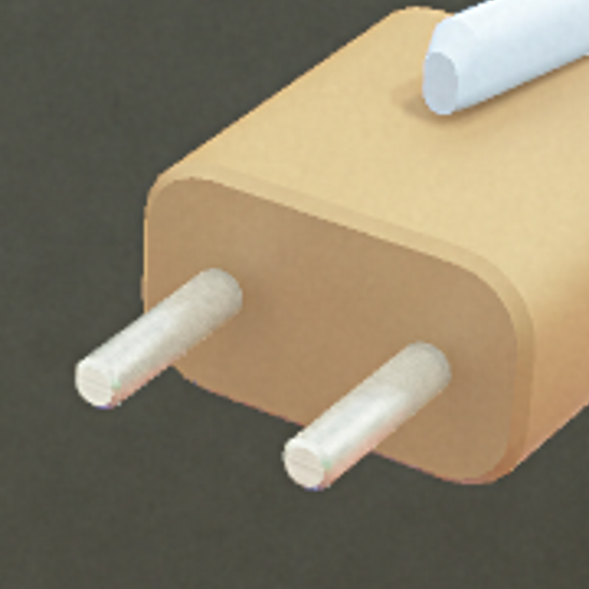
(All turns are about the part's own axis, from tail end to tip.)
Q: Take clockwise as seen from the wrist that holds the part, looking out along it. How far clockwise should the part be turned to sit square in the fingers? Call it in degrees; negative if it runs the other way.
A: 6

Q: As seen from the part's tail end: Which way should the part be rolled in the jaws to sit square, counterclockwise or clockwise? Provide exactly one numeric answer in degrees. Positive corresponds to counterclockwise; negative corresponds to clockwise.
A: -6

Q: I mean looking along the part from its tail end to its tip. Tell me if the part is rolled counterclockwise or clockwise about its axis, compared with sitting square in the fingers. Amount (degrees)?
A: 6° counterclockwise

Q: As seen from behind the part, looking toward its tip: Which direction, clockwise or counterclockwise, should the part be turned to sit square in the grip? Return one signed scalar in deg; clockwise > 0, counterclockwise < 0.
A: 6

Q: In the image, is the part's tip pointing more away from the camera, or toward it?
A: Toward
